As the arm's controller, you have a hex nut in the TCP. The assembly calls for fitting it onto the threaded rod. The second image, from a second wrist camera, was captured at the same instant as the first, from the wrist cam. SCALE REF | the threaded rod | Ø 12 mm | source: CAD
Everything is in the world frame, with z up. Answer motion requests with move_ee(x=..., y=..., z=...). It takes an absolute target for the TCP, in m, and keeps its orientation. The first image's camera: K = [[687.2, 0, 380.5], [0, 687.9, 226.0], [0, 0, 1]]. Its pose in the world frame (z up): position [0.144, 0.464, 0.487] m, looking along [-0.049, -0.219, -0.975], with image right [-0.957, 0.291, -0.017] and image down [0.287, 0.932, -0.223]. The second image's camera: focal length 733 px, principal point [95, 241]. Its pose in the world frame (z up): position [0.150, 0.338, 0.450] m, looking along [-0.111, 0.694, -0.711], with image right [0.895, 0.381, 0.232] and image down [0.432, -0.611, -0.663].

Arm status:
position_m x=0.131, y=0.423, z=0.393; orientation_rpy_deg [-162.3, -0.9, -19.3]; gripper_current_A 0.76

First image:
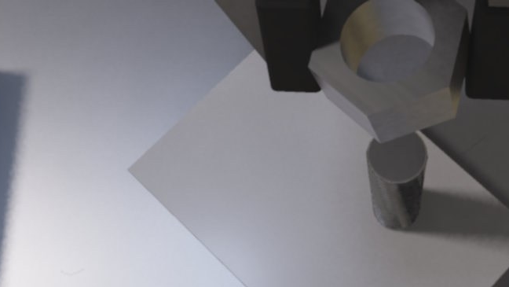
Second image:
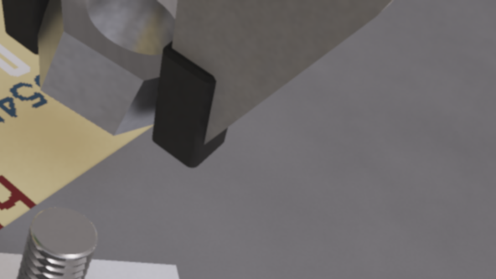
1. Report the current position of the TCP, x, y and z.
x=0.131, y=0.423, z=0.393

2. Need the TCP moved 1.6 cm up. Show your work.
Now at x=0.131, y=0.423, z=0.393
Move by x=0.000, y=0.000, z=0.016
x: 0.131 + 0.000 = 0.131
y: 0.423 + 0.000 = 0.423
z: 0.393 + 0.016 = 0.409
So: move_ee(x=0.131, y=0.423, z=0.409)

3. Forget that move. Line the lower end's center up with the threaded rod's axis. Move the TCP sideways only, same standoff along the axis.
move_ee(x=0.131, y=0.424, z=0.393)
